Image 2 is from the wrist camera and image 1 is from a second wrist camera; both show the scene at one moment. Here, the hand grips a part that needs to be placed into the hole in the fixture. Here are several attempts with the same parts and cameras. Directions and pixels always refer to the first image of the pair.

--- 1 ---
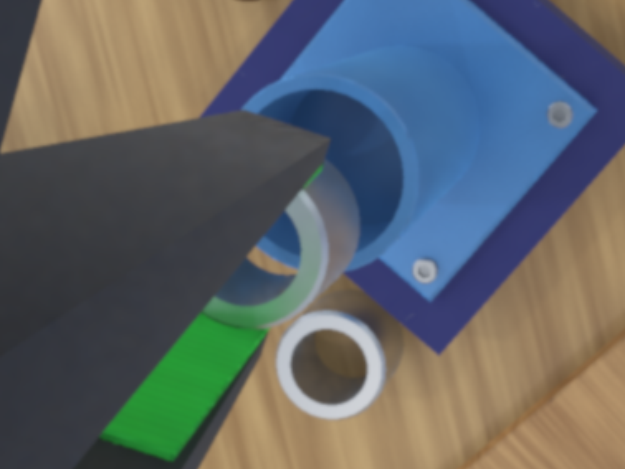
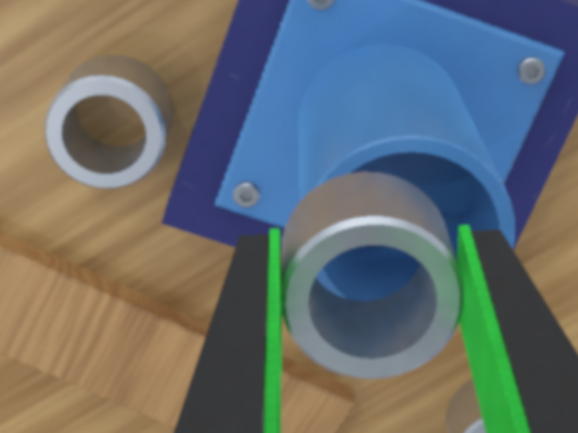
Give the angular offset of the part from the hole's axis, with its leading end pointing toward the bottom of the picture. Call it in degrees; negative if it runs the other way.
0
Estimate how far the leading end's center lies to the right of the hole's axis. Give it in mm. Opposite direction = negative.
-3.8
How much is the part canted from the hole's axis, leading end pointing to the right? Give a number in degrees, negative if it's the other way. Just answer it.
0

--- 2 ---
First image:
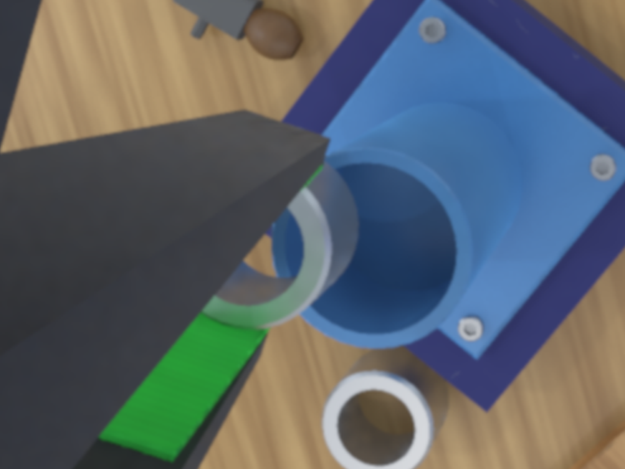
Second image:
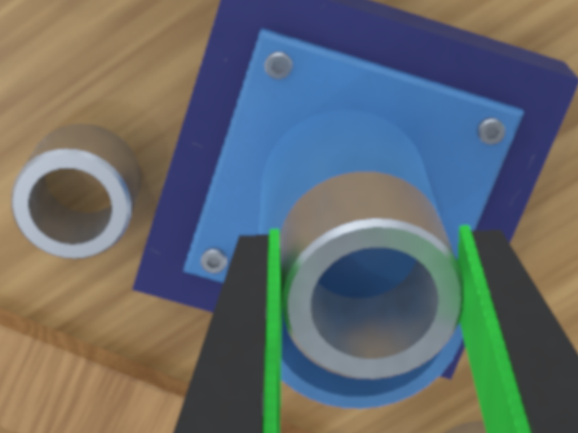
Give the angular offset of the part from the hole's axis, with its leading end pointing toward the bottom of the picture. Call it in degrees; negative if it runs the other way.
2
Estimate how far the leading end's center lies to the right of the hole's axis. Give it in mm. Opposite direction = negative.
-13.9
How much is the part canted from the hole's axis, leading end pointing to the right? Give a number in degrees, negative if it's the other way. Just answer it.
-2

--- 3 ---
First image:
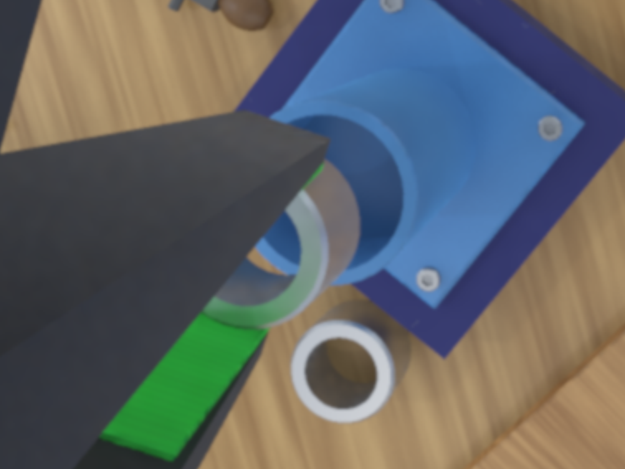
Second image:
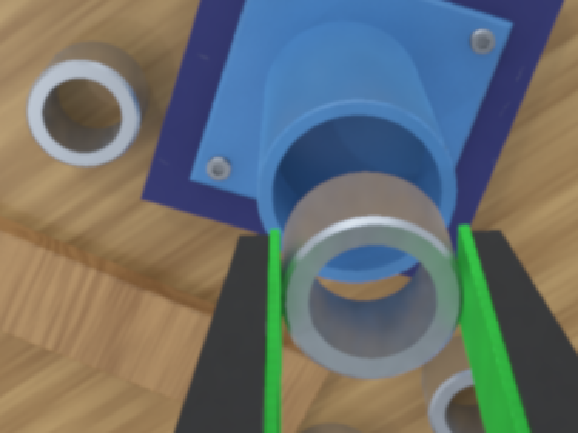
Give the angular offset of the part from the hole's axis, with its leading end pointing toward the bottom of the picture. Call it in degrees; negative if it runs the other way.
0
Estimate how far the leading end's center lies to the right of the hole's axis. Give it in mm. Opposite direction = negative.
0.0
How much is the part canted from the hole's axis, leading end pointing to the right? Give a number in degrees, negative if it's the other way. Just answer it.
0

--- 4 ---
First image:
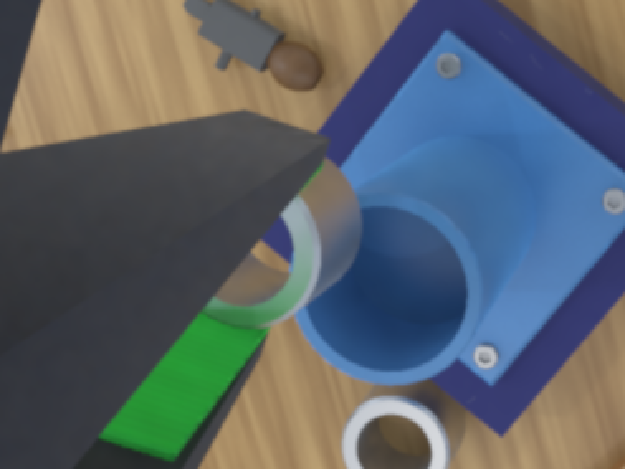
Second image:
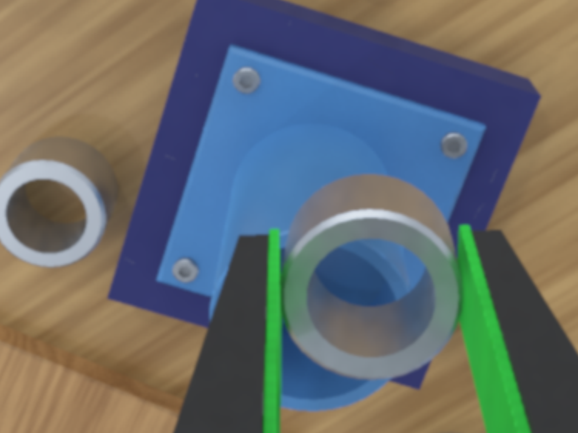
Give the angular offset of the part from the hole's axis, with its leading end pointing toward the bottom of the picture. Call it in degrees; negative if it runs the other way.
-1
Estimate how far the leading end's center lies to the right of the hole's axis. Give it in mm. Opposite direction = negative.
-13.2
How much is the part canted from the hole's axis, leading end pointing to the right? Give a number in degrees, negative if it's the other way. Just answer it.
4

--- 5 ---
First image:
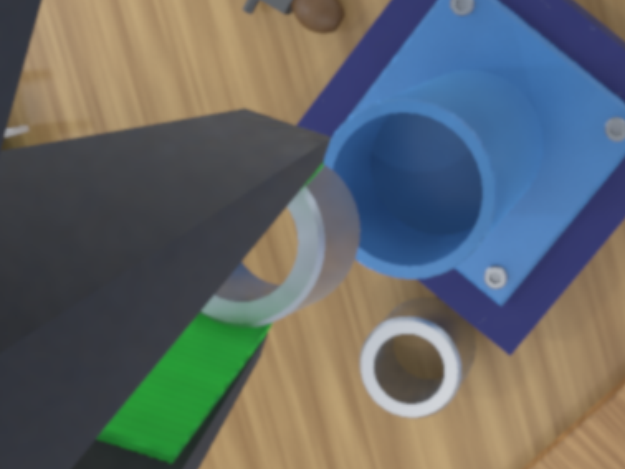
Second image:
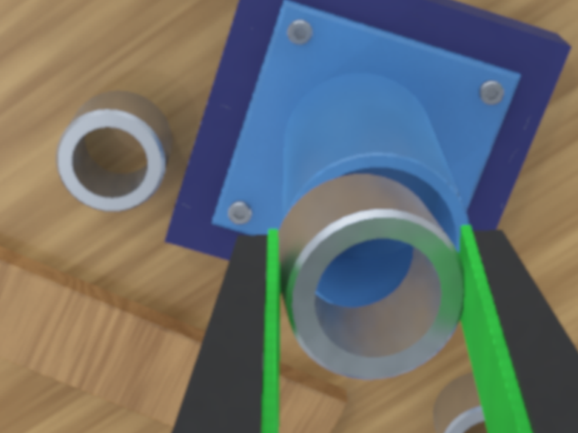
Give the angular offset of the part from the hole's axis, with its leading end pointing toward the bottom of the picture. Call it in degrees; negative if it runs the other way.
8
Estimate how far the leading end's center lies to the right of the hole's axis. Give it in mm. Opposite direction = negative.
-12.4
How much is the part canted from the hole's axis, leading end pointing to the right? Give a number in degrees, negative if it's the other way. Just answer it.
0
